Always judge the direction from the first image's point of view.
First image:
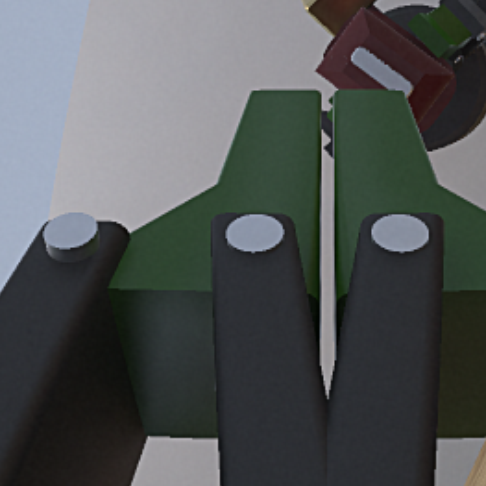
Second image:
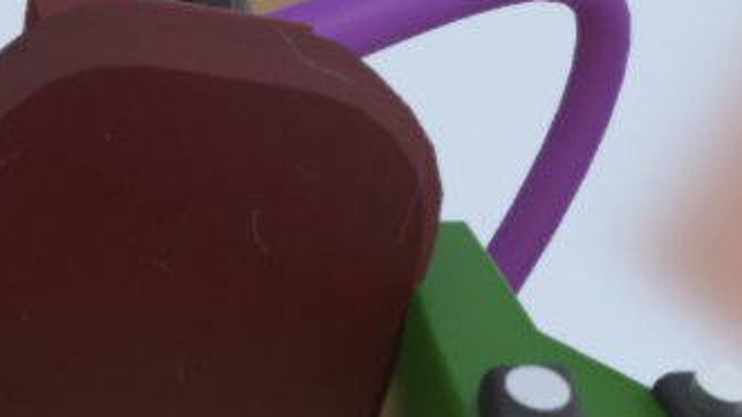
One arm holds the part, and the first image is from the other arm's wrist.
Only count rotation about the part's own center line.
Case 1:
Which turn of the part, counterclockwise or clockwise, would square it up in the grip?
Clockwise
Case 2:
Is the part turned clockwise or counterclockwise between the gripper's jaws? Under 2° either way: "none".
Counterclockwise
